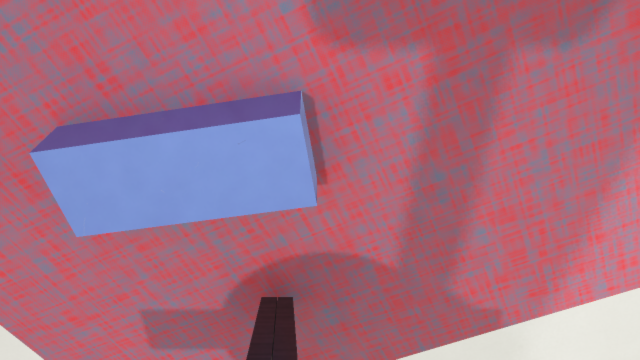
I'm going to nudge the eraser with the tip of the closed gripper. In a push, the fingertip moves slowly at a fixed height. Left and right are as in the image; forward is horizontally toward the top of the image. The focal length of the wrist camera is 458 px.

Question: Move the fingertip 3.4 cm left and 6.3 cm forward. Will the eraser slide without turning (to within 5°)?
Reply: No

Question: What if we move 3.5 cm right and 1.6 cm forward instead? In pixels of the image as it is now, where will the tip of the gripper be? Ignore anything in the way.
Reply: [397, 268]
